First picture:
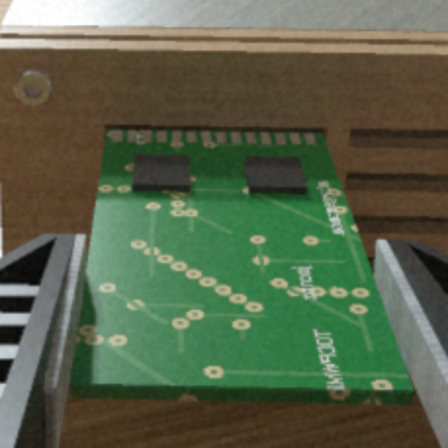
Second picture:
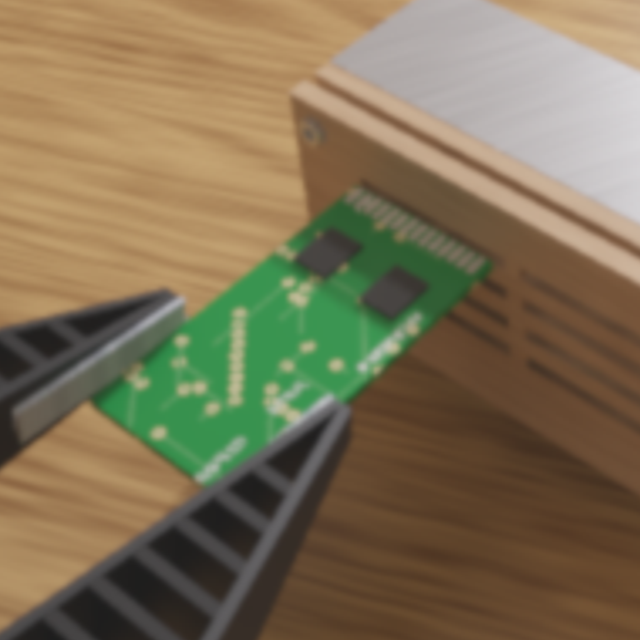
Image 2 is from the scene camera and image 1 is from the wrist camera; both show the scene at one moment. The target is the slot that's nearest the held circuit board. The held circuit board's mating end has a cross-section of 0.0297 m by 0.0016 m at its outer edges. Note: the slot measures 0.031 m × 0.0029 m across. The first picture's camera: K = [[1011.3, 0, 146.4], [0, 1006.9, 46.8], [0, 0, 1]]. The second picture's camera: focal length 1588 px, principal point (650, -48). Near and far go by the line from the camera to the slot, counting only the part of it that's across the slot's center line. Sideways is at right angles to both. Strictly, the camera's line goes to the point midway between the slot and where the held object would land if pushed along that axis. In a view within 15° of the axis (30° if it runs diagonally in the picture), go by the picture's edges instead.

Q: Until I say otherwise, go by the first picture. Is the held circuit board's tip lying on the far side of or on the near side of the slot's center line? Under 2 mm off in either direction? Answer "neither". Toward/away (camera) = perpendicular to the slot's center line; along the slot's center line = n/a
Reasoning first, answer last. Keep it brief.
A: The first picture: leading end at (214, 136), slot at (215, 135)
The second picture: leading end at (424, 225), slot at (431, 223)
Let g be the gap along the axis, d the offset away from the first picture's camera, and s the offset to the right in the first picture
s ≈ -0.1 mm
In the first picture it looks 0.1 mm out along the axis: 0.41 g + 0.91 d = 0.1
In the second picture it looks 1.1 mm out along the axis: 0.87 g + 0.36 d - 0.34 s = 1.1
Solving: g = 1.5 mm, d = -0.5 mm
So: neither
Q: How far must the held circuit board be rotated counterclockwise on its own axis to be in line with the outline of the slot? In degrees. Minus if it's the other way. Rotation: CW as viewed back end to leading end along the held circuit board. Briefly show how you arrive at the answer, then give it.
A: Across its leading end, its midline runs from (106, 134) to (322, 138)
Matched to the slot, that would run from (106, 134) to (322, 138)
So it's rolled about 0°
So: 0
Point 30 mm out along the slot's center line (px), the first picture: (226, 246)
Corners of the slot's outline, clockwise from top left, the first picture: (103, 124), (327, 128), (326, 147), (104, 143)
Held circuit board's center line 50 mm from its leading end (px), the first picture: (237, 362)
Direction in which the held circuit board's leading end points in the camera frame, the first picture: [0.02, -0.33, 0.94]
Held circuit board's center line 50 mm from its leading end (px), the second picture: (184, 432)
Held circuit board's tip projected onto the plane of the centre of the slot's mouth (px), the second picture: (430, 220)
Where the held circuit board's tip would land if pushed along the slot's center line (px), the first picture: (213, 131)
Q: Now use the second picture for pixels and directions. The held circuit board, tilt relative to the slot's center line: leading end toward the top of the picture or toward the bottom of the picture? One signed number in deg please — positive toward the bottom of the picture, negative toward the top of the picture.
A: 0
